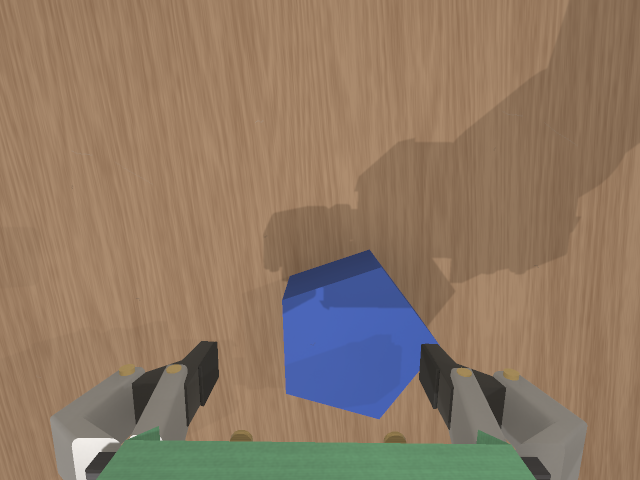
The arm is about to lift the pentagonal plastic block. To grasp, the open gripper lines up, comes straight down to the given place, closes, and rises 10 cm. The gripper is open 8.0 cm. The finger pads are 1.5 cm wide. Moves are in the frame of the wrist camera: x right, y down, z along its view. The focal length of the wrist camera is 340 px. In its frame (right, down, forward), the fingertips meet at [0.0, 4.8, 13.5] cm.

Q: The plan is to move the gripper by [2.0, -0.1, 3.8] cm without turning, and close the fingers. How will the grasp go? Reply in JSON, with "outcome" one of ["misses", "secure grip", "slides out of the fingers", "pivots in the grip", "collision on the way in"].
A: {"outcome": "secure grip"}
